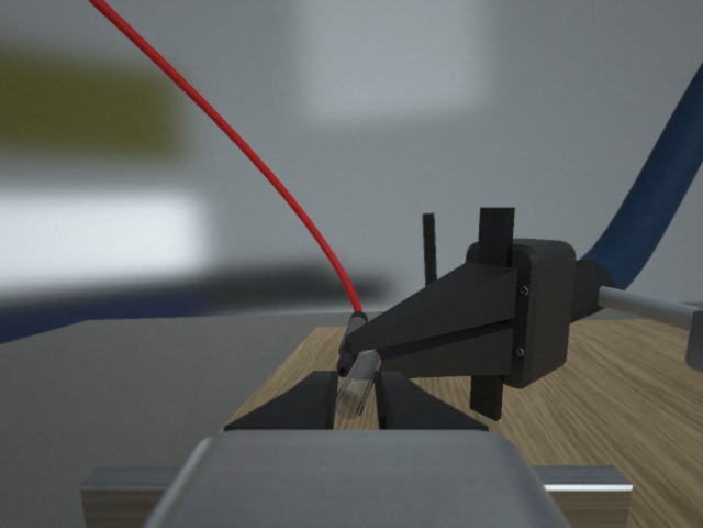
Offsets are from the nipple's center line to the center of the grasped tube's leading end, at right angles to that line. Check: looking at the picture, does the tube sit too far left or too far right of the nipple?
Too far right
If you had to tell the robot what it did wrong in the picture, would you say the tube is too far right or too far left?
I'd say it's too far right.
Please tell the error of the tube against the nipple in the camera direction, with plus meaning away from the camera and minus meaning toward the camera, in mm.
-8.4 mm
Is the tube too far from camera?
No
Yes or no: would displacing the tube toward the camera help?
No
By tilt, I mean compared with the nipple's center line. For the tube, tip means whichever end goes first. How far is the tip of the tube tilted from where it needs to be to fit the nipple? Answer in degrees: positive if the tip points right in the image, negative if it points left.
+7°
